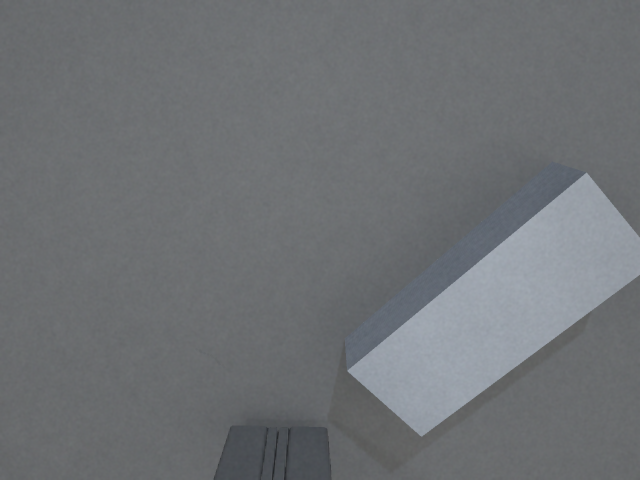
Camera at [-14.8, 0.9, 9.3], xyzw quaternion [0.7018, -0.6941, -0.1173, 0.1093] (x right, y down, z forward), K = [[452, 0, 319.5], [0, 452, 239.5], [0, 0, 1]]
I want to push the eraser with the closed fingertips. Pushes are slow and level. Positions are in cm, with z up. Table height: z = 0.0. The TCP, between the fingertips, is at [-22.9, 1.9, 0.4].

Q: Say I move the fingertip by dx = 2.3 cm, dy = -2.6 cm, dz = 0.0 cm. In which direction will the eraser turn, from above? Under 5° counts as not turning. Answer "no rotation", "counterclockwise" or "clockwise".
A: no rotation
